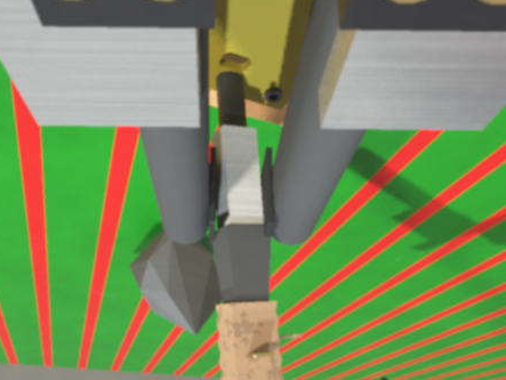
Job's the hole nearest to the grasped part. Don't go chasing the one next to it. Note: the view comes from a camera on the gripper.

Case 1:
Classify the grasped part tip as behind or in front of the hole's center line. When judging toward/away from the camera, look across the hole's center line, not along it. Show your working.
Tip at (229, 76), hole at (235, 63)
Gap along the axis ≈ 1.0 mm
Pushed straight in, it lands at (229, 73)
Its miss has a component of 10.1 px away from the viewer
Scale that way ≈ 2.98 px/mm
Offset = 10.1 / 2.98 = 3.4 mm
Answer: Behind
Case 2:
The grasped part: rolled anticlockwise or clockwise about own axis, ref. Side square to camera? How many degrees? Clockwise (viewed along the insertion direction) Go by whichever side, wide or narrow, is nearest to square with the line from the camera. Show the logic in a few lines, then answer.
Across its tip, its midline runs from (217, 74) to (241, 78)
Square to the camera, that would run from (216, 77) to (242, 75)
So it's rolled about 28° clockwise
Answer: Clockwise, 28°
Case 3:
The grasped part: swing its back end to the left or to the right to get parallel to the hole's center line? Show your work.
Tip at (229, 76)
50 mm back along its center line: (244, 278)
If it were straight, that would be at (228, 263)
The difference has a component of 16.1 px to the right
At about 4.55 px/mm, that's 16.1 / 4.55 = 3.5 mm
Its back end leans asin(3.5 / 50) = 4° that way, so its tip points to the left
Answer: Left
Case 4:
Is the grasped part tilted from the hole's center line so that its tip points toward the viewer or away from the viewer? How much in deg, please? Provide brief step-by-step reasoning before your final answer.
If it were straight, the grasped part would be seen about 47° from end-on
It's seen about 63° from end-on
Its back end leans 63 - 47 = 16° away from the viewer, so its tip points toward the viewer
Answer: Toward, 16°
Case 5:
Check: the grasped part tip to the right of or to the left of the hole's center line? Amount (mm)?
Left, 1.5 mm
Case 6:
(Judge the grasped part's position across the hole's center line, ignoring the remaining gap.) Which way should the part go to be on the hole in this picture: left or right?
right
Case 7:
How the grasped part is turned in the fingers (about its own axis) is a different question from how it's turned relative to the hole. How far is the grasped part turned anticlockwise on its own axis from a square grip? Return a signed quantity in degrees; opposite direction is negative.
-24
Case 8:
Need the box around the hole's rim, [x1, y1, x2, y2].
[220, 53, 250, 72]
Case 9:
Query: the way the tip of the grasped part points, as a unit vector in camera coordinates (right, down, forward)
[-0.06, -0.99, 0.14]
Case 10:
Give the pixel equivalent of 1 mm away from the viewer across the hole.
3.1
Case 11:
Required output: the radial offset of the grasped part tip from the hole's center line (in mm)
3.7 mm
